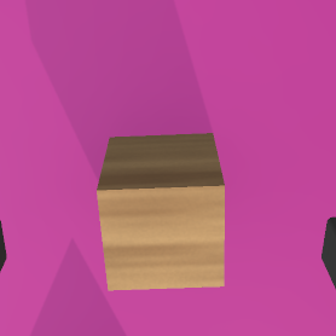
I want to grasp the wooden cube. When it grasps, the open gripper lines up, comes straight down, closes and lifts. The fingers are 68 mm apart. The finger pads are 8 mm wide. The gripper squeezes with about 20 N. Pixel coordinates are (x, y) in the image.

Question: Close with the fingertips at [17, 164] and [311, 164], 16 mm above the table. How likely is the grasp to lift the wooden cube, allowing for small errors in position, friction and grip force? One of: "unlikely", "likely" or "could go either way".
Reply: likely
